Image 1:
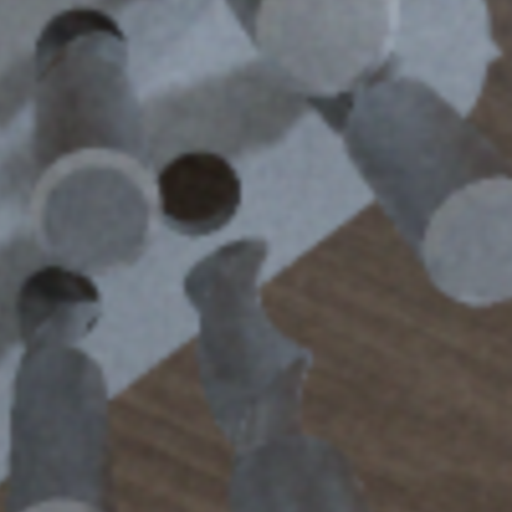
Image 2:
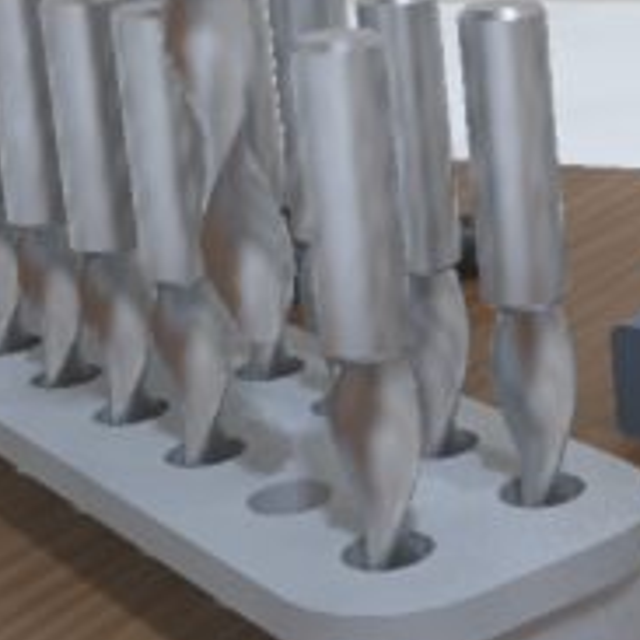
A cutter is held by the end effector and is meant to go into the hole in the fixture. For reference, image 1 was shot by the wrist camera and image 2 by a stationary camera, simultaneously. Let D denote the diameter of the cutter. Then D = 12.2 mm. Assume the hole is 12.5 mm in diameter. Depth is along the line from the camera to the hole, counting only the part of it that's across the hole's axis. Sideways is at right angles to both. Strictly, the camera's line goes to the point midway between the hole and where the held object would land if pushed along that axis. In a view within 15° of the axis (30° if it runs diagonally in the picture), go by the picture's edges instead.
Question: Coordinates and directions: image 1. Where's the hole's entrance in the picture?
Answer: (197,195)

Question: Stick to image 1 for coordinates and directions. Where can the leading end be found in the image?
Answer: (226,266)

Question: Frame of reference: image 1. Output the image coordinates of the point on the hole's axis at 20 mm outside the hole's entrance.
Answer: (211,241)

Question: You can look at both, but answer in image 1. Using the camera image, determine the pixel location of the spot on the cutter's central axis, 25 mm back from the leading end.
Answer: (252,357)

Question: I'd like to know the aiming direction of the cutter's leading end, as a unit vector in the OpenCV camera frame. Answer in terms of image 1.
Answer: [0.02, -0.52, 0.85]

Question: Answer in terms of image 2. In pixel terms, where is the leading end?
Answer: (259,331)

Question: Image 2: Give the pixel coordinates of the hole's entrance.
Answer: (290,497)

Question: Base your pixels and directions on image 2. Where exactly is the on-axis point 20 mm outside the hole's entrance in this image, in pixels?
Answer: (275,365)

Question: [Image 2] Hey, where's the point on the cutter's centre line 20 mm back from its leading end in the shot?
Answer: (235,194)

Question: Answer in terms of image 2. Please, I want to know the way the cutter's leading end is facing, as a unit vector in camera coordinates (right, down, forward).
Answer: [0.13, 0.97, 0.20]

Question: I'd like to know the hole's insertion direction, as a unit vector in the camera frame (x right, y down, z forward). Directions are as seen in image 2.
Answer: [0.07, 0.98, 0.19]

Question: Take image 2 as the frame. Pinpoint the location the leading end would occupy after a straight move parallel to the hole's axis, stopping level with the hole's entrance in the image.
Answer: (279,501)

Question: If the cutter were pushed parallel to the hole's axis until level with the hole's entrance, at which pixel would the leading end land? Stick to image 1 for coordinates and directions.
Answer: (206,204)

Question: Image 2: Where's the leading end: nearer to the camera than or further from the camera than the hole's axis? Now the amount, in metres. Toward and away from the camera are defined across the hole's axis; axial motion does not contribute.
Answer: 0.0010 m nearer

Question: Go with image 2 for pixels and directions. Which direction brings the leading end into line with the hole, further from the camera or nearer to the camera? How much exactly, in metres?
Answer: 0.0010 m further

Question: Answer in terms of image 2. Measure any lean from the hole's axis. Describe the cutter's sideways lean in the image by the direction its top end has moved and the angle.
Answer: Left, 3°

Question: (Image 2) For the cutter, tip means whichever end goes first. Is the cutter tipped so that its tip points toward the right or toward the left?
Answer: Its tip points toward the right.

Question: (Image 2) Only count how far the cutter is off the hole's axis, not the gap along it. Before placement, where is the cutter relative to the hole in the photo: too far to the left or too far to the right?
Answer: It's too far to the left.

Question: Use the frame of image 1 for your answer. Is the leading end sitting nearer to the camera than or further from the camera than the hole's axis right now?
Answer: further

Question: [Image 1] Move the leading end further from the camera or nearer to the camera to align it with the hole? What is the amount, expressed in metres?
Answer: 0.0017 m nearer
